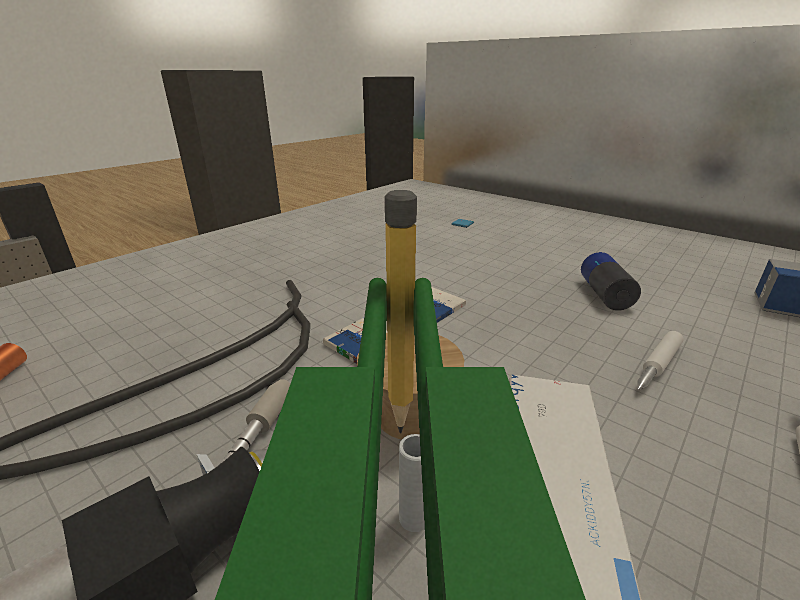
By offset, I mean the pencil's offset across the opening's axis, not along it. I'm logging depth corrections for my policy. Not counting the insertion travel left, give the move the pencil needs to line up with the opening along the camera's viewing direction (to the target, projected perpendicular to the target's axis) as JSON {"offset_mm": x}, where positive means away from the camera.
{"offset_mm": -6.1}
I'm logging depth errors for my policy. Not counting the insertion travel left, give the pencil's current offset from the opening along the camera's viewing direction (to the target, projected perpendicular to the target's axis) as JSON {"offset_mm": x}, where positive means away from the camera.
{"offset_mm": 6.1}
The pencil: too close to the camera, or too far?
Too far
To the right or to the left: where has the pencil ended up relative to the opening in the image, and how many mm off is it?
To the left, 5.6 mm
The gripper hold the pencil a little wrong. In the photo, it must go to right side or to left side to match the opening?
Right side
